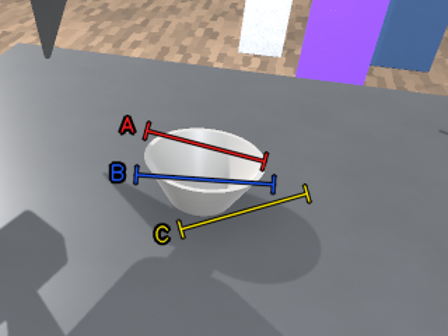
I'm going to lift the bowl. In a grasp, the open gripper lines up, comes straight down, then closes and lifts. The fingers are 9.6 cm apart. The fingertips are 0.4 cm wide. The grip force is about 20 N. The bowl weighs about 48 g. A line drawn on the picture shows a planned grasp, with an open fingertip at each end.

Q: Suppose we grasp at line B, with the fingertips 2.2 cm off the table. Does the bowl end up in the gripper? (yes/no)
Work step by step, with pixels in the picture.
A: Open fingertips: (136, 174) and (273, 184)
Way in: clear.
The fingers overlap it by 1.2 cm from their tips.
Width at the pads: 8.3 cm
Once gripped, the pads press on it head-on.
Weight: about 48 g
Center of mass: (201, 179), 1.0 cm horizontally from the middle of where it's gripped
The pads can hold that.
Answer: yes
